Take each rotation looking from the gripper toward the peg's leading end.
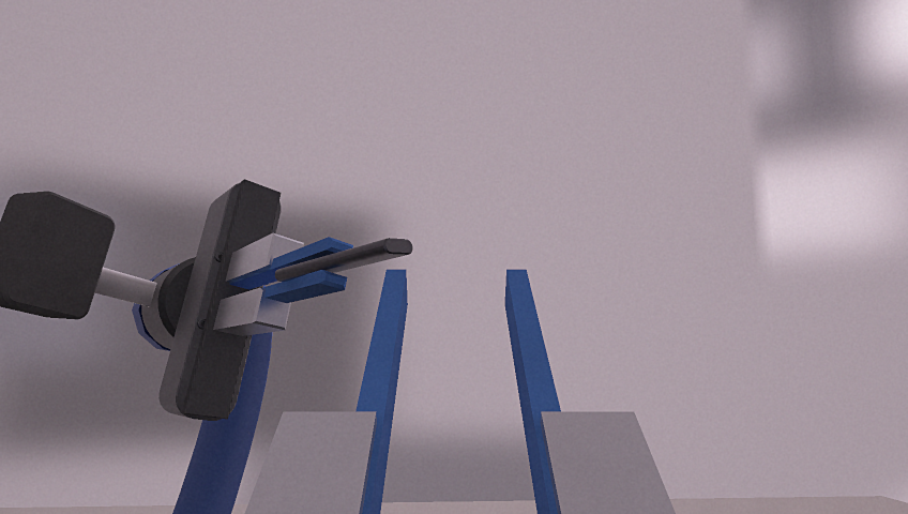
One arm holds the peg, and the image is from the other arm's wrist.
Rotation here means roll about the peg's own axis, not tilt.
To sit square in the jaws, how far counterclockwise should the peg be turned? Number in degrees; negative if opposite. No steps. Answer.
16
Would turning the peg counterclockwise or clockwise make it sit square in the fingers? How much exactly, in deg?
16° counterclockwise
